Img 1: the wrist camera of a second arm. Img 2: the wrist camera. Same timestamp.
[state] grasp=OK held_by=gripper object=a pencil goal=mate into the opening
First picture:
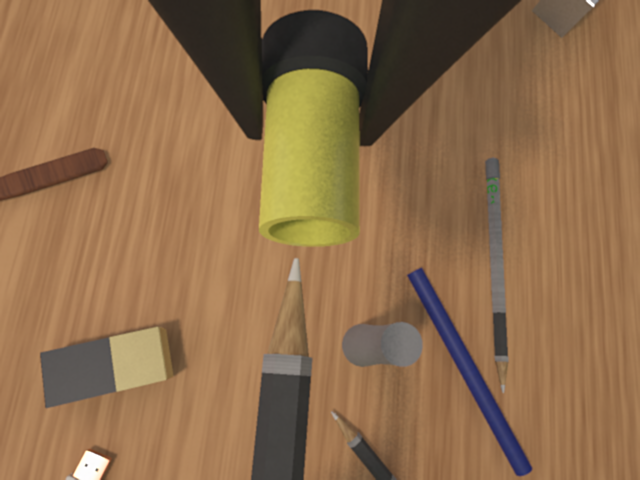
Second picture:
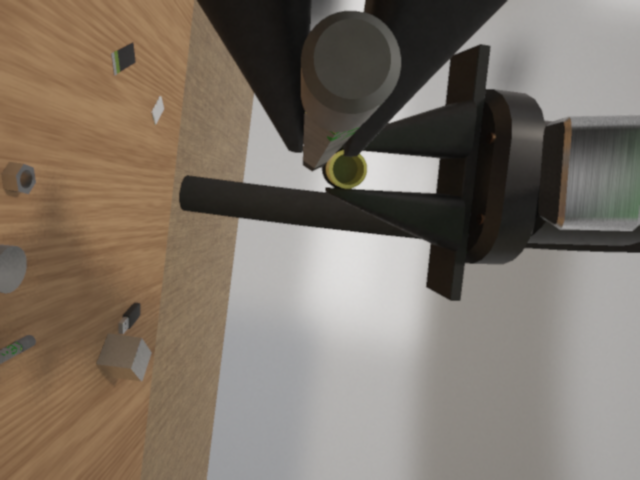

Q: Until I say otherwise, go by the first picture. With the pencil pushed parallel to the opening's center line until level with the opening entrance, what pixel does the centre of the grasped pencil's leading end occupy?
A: (296, 256)
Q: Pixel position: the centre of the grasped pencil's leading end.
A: (296, 258)
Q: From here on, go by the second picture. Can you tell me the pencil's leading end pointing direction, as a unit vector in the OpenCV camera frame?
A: [-0.04, -0.10, 0.99]
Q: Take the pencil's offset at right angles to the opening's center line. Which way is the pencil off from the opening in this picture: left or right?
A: left
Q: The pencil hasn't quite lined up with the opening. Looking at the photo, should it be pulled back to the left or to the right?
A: It should be pulled back to the right.
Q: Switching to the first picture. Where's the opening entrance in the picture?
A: (309, 232)
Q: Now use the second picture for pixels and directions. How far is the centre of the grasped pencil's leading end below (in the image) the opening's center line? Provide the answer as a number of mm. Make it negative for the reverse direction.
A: -2
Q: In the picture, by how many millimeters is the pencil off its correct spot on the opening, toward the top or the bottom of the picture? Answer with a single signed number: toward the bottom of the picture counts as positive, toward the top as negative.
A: -2 mm
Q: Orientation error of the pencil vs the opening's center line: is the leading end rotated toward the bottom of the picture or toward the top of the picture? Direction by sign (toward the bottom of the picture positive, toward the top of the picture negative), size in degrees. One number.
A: 2.8
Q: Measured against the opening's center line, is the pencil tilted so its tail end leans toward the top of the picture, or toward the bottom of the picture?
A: up
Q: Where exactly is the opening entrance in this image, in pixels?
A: (348, 169)
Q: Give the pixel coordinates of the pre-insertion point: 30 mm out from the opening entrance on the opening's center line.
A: (357, 169)
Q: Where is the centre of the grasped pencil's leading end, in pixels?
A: (311, 162)
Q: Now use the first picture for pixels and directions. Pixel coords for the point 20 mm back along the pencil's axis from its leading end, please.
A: (286, 376)
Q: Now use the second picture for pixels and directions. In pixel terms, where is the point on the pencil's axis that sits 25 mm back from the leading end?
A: (313, 158)
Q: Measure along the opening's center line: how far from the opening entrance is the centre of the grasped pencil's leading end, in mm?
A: 0 mm
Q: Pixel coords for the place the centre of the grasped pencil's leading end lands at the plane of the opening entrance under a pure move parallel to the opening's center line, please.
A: (311, 162)
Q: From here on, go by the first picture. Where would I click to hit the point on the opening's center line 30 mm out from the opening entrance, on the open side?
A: (302, 454)
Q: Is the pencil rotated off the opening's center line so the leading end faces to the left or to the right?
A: right
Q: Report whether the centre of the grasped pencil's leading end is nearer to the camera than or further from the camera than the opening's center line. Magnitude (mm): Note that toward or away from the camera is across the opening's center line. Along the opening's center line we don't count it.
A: 14 mm further
